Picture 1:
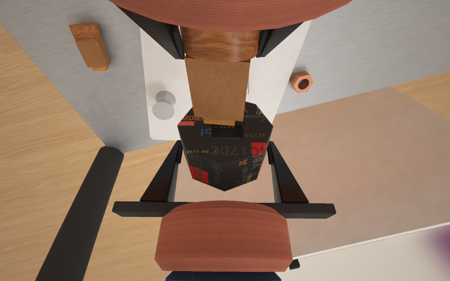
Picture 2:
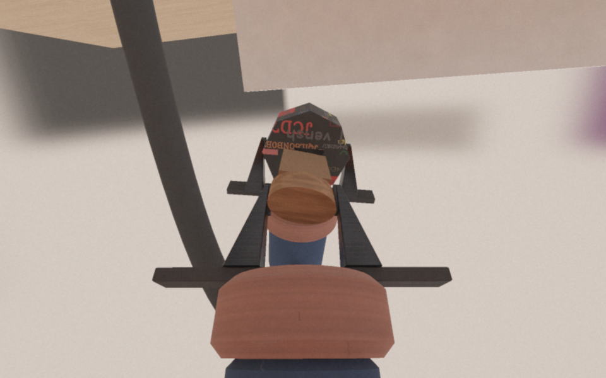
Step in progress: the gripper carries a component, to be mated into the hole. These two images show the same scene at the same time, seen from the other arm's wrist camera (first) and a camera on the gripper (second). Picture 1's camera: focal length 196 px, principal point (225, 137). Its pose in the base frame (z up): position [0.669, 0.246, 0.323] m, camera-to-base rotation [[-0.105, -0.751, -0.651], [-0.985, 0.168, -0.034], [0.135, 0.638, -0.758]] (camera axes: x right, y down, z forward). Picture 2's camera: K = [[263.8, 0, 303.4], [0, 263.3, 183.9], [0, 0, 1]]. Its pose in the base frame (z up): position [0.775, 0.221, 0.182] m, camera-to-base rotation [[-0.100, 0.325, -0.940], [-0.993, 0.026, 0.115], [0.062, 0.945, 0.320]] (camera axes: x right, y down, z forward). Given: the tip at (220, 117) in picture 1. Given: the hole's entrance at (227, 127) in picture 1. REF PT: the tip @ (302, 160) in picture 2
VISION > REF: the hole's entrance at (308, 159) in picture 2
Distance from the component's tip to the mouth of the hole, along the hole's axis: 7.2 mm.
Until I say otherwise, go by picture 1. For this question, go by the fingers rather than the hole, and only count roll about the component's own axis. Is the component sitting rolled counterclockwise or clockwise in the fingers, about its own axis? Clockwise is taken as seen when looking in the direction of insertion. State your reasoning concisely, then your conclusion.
Across its tip, its midline runs from (206, 116) to (234, 119)
Square in the fingers, that would run from (206, 118) to (234, 117)
So it's rolled about 11° clockwise
Answer: clockwise
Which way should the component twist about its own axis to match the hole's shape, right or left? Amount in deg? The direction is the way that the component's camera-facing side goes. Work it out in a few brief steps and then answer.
Across its tip, its midline runs from (206, 116) to (234, 119)
Matched to the hole, that would run from (206, 117) to (234, 117)
So it's rolled about 7° left
Answer: right, 7°
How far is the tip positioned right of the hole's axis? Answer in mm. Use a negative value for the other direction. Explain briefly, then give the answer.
Tip at (220, 117), hole at (227, 127)
Gap along the axis ≈ 7.2 mm
Pushed straight in, it lands at (220, 125)
Its miss has a component of 6.7 px left
Scale that way ≈ 1.57 px/mm
Offset = 6.7 / 1.57 = 4.3 mm
Answer: -4.3
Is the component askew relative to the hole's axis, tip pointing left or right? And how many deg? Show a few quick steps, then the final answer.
Tip at (220, 117)
30 mm back along its center line: (220, 73)
If it were straight, that would be at (220, 73)
The difference has a component of 0.0 px right
At about 2.0 px/mm, that's 0.0 / 2.0 = 0.0 mm
Its back end leans asin(0.0 / 30) = 0° that way
Answer: 0°
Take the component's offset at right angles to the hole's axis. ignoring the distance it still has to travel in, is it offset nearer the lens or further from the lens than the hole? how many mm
further from the lens, 1.7 mm
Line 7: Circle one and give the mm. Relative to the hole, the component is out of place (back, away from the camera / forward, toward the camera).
Back, away from the camera, 1.7 mm
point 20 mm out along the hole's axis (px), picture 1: (228, 102)
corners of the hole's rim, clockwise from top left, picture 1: (211, 119), (243, 119), (244, 137), (210, 136)
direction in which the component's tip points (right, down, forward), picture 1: [-0.01, 0.66, 0.75]
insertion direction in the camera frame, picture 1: [-0.01, 0.66, 0.75]
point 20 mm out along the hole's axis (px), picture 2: (308, 170)
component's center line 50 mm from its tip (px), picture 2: (302, 197)
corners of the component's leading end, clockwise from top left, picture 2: (291, 149), (316, 154), (312, 170), (288, 166)
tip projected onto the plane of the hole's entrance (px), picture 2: (302, 156)
